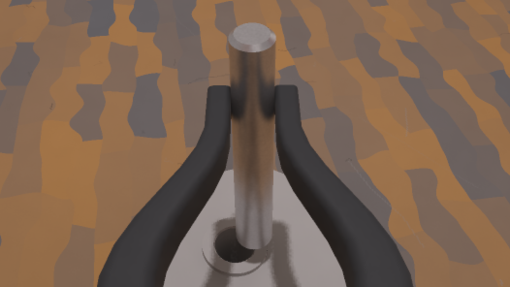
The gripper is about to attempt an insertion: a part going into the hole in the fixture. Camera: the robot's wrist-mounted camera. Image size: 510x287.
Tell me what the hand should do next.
Tilt the part's top 4° right and 2° farther from the camera, pivoting on its tip. Shift the part 7 mm left and 3 mm farther from the camera. Then guide it straight in.
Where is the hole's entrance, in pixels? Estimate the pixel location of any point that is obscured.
[235, 244]
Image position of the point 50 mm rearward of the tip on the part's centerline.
[253, 139]
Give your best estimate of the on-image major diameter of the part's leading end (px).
28 px
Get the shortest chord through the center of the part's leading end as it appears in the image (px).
24 px
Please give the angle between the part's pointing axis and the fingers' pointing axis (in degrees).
90°
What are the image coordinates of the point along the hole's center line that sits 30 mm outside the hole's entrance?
[238, 190]
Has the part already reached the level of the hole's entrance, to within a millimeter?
No
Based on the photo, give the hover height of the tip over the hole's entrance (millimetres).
10 mm
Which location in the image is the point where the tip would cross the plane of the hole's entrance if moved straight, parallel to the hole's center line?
[252, 251]
